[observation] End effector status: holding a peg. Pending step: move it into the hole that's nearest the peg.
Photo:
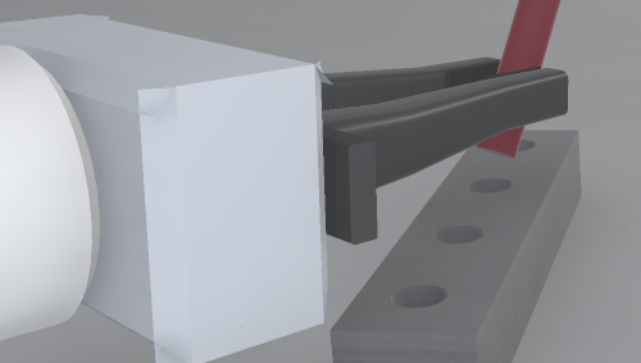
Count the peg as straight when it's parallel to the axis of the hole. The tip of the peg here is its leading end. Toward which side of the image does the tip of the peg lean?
Left

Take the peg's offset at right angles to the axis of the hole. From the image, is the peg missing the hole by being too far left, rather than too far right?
No

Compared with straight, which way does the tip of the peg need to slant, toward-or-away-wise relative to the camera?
Away from the camera
